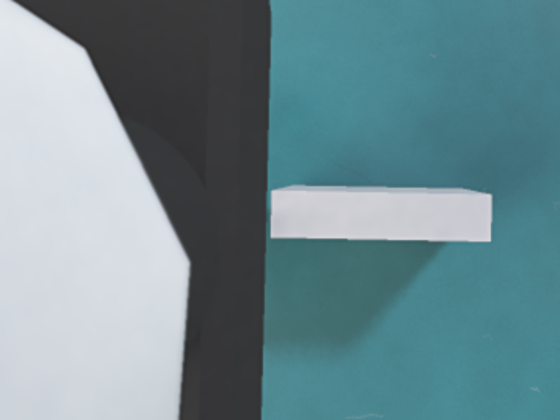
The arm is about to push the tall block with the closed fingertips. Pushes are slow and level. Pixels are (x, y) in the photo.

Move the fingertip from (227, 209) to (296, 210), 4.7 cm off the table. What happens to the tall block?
It slides along with almost no turn.
